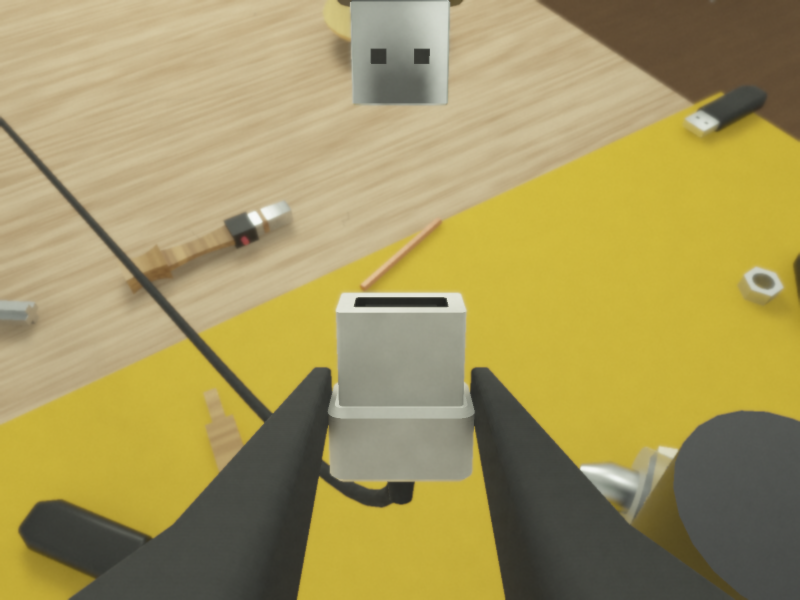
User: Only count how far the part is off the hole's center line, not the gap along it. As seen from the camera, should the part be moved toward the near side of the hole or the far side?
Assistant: near
